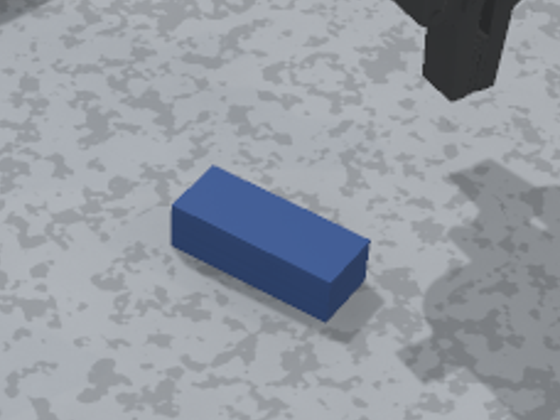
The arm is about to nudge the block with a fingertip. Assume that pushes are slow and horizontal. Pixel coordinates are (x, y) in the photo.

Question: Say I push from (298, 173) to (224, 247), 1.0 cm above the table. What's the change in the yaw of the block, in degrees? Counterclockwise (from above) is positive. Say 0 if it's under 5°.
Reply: 52
